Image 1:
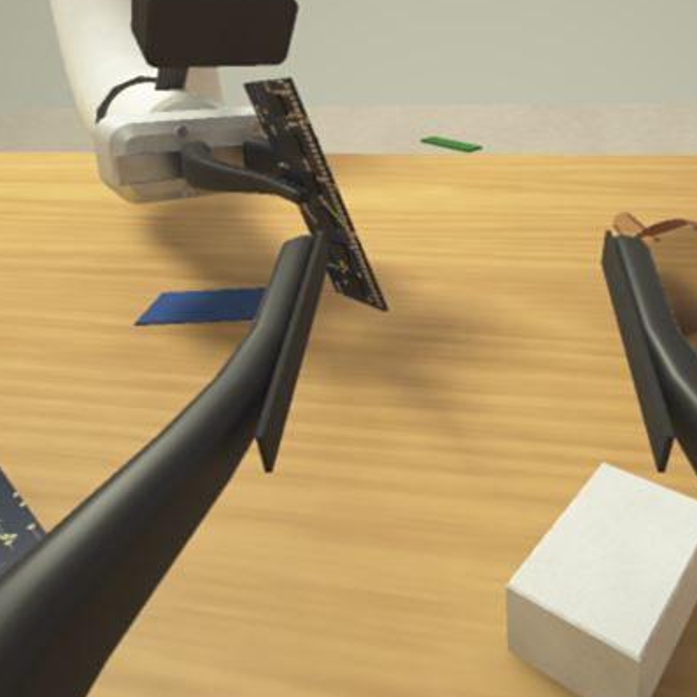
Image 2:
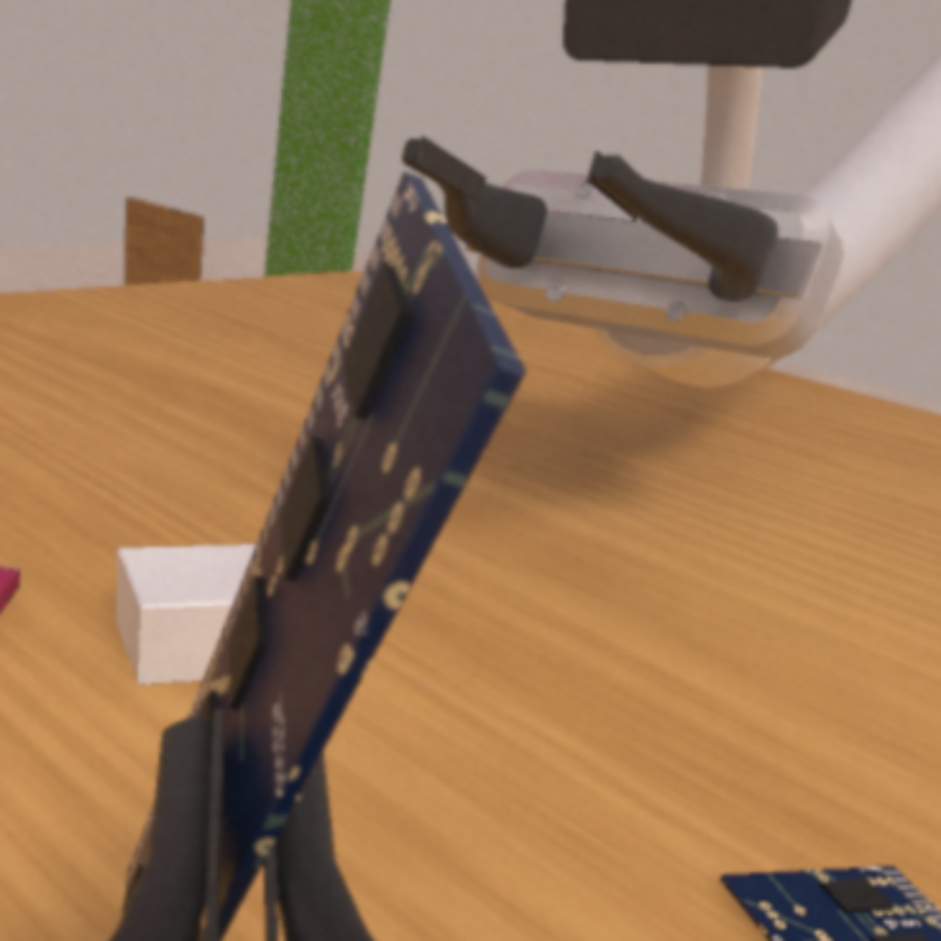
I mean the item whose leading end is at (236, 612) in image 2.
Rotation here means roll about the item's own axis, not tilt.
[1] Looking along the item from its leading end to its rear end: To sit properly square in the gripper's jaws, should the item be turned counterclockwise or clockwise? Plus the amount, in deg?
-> clockwise, 19°
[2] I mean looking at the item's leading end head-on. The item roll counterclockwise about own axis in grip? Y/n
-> yes
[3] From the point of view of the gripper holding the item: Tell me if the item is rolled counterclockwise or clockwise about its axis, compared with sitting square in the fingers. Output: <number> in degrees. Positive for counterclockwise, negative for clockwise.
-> -19
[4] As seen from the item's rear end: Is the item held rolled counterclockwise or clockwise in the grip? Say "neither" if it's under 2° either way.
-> clockwise
